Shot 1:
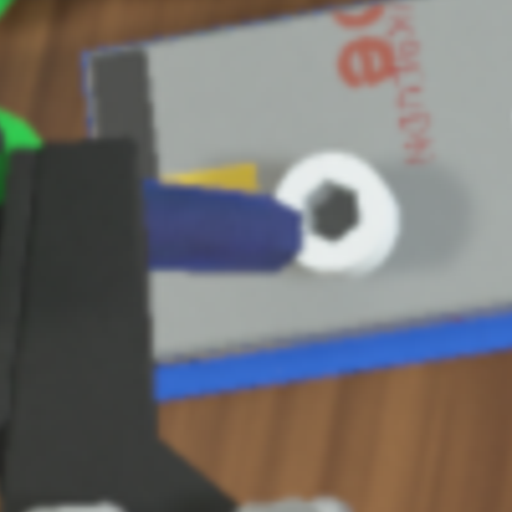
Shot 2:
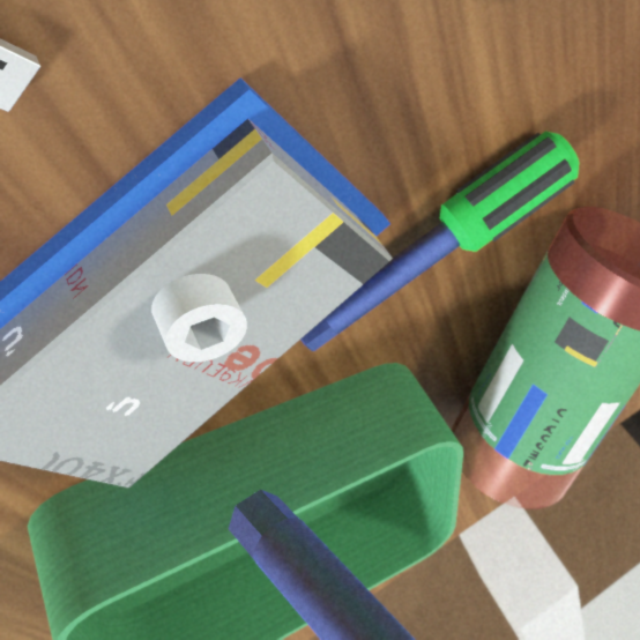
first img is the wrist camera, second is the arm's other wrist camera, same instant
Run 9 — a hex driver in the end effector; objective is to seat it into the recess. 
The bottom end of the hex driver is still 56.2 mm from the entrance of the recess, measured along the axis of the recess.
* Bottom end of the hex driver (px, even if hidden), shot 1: [274, 234]
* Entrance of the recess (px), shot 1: [330, 211]
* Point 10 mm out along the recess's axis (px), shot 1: [320, 201]
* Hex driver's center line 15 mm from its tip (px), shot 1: [217, 230]
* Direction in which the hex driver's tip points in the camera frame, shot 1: [0.43, 0.19, 0.88]
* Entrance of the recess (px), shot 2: [207, 333]
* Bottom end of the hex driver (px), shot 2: [252, 510]
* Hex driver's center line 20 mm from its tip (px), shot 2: [311, 576]
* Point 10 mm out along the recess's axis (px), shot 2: [220, 361]
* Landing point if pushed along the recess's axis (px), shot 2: [166, 316]
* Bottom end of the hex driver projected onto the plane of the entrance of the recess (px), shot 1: [344, 284]
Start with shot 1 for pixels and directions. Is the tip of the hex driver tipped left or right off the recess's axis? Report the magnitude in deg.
15.4 degrees right
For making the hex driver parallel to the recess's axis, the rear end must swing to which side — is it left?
No
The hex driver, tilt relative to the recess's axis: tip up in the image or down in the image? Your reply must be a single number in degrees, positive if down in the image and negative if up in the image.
-5.3
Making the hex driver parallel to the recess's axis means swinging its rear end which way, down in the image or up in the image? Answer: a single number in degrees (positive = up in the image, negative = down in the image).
5.3
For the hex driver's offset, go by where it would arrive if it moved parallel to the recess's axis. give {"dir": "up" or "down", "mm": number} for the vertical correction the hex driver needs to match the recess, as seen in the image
{"dir": "up", "mm": 11.7}
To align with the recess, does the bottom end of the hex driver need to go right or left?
Left
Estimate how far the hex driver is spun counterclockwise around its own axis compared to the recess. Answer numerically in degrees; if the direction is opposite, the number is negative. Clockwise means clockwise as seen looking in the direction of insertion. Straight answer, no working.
-3.8
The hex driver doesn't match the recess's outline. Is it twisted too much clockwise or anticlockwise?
clockwise
